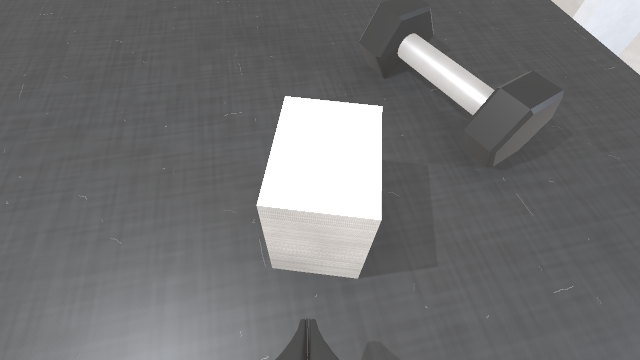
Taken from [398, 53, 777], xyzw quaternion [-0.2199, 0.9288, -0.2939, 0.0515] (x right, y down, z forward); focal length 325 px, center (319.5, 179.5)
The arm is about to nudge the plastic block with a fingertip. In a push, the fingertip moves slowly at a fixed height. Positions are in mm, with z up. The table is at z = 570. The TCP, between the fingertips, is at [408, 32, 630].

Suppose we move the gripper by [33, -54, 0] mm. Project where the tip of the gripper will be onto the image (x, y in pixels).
[298, 203]

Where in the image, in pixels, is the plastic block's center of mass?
[323, 192]

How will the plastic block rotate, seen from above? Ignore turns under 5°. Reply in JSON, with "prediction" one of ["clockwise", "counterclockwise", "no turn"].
{"prediction": "clockwise"}

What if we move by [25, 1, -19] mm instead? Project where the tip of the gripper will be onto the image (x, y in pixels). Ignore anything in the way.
[259, 319]
